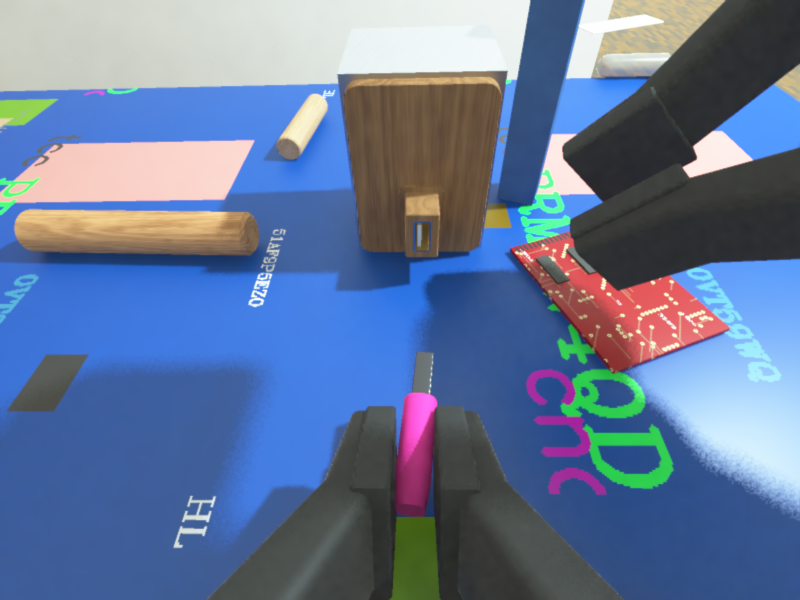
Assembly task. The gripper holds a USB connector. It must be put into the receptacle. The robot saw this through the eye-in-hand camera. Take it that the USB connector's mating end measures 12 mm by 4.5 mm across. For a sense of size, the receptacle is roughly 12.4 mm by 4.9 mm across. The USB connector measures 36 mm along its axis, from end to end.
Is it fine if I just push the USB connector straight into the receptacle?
No. Swing the USB connector's back end 6° right and 4° toward the camera, pivoting on its tip. Then push it straight in.
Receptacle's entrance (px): (421, 237)
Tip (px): (424, 363)
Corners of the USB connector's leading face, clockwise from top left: (416, 350), (434, 352), (432, 374), (416, 372)
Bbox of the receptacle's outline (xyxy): [415, 222, 429, 250]
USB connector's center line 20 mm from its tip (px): (417, 437)
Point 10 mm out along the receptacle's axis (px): (422, 256)
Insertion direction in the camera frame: [0.02, -0.74, 0.67]
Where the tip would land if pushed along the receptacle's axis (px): (421, 237)
